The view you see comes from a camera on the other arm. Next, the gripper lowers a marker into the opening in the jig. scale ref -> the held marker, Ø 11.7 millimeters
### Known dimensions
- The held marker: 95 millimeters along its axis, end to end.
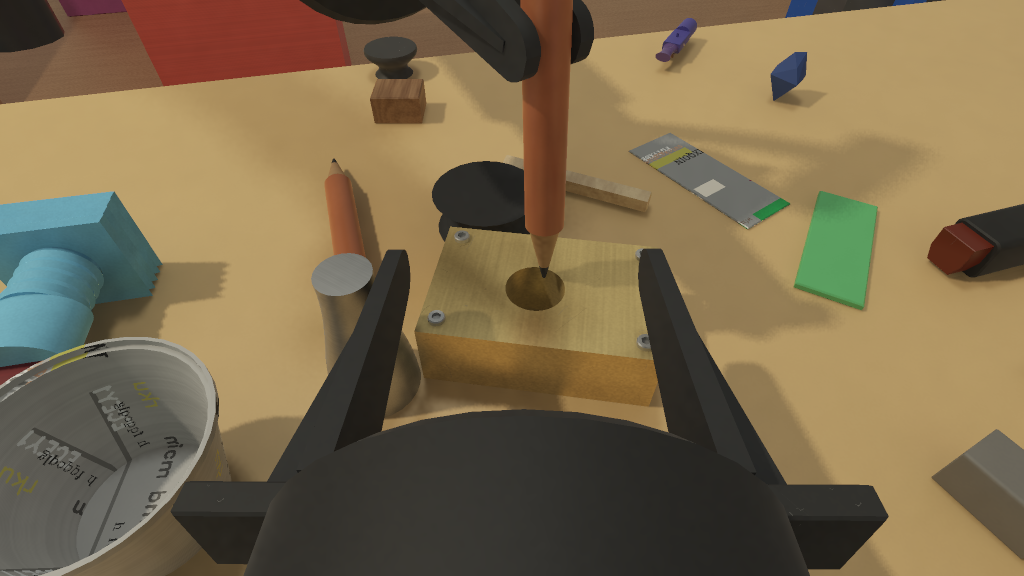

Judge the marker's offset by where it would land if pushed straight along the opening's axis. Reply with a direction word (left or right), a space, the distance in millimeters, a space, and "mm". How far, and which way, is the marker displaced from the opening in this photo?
right 3 mm

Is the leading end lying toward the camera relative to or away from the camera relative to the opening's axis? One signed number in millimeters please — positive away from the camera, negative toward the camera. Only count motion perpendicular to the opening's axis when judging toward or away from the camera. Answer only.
+5

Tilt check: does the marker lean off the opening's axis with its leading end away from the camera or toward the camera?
toward

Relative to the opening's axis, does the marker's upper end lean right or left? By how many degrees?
2° left
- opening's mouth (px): [535, 288]
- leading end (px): [543, 276]
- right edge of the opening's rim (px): [565, 289]
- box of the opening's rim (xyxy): [505, 267, 565, 310]
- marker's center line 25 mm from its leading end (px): [544, 213]
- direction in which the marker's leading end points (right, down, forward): [0.03, 0.73, 0.68]
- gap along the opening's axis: 0 mm
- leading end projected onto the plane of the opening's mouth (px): [543, 277]
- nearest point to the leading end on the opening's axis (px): [535, 287]
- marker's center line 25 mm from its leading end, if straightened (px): [548, 216]
